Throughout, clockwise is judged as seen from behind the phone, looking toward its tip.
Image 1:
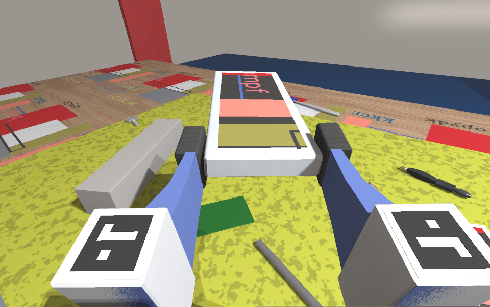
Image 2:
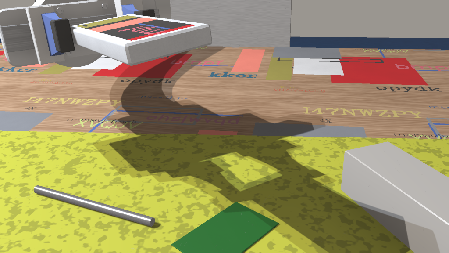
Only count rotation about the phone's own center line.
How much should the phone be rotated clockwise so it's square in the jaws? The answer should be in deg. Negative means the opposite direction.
-4
